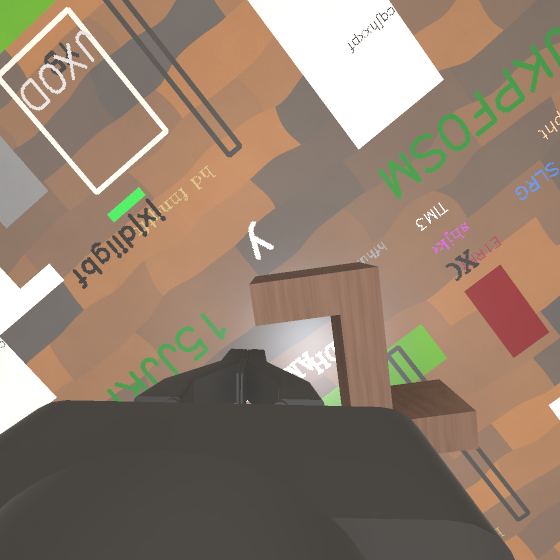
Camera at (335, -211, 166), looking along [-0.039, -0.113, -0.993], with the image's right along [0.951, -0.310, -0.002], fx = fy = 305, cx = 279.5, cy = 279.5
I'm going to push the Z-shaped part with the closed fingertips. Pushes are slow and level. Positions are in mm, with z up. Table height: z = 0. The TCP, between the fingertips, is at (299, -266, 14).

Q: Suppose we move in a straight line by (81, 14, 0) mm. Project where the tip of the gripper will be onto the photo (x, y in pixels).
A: (391, 294)

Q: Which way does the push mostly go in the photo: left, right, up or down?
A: right

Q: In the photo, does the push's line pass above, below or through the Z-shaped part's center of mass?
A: Above it

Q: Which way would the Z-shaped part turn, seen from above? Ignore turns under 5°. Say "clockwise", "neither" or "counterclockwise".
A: clockwise

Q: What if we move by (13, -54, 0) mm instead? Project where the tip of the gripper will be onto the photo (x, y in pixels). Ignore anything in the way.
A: (302, 451)

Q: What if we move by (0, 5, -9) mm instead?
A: (245, 352)

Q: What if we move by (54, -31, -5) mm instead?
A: (361, 386)

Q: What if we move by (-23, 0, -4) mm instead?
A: (206, 376)

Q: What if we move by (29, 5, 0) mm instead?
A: (297, 341)

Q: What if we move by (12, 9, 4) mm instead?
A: (263, 347)

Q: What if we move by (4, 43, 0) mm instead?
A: (227, 285)
